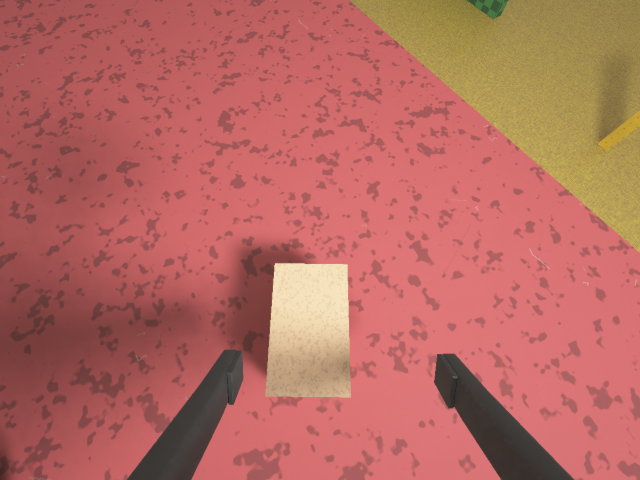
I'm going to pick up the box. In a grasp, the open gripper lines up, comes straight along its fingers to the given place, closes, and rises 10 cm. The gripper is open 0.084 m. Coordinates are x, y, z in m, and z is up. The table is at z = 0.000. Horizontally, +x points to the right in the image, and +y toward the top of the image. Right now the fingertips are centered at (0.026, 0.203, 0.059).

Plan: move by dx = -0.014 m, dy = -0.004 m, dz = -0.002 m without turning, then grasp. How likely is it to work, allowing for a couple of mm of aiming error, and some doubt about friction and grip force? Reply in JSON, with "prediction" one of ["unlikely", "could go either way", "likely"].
{"prediction": "unlikely"}

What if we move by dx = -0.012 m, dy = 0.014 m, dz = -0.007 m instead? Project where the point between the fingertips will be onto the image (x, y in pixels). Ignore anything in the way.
(312, 333)

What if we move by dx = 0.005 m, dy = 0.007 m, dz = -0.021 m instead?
(345, 352)

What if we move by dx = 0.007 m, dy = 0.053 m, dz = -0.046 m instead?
(343, 277)

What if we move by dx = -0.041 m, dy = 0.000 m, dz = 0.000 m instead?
(244, 366)

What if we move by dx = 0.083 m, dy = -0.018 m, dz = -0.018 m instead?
(513, 408)

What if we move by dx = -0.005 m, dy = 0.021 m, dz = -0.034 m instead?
(324, 325)

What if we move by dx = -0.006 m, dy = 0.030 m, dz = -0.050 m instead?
(322, 314)

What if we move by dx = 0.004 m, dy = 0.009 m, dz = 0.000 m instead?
(346, 344)
